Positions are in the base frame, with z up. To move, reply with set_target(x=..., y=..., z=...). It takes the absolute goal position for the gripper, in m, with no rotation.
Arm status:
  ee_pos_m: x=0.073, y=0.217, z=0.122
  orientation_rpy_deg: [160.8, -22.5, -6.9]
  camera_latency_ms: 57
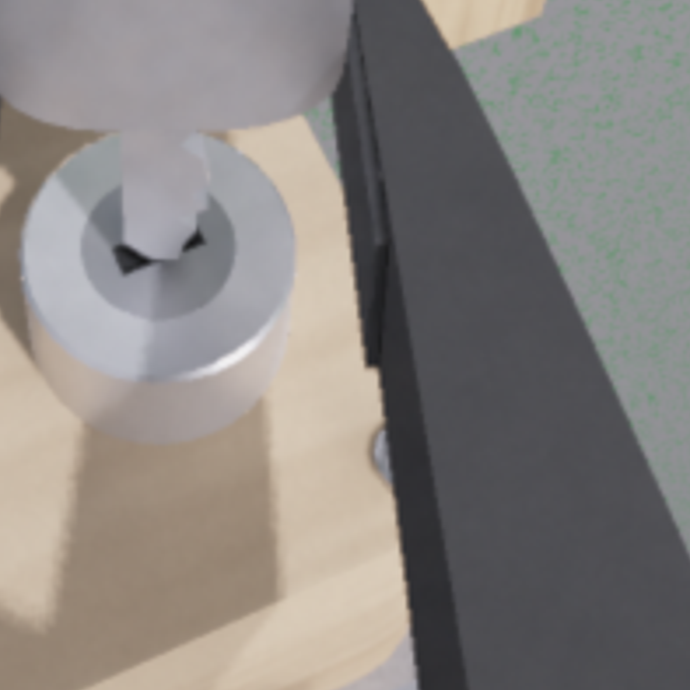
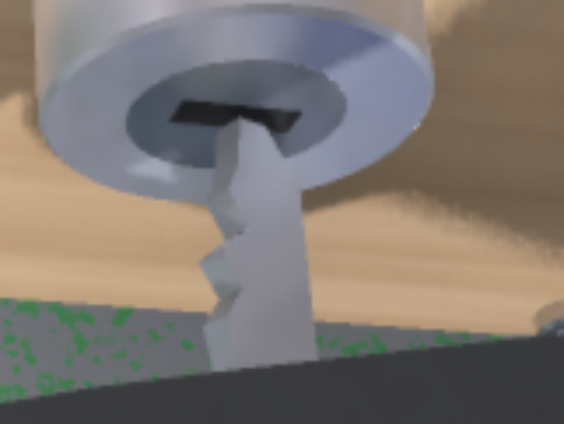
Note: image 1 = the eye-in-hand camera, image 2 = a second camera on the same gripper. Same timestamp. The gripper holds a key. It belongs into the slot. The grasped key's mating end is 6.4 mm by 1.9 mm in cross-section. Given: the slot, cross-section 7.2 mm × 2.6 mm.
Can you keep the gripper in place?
set_target(x=0.073, y=0.217, z=0.122)
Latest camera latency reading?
57 ms
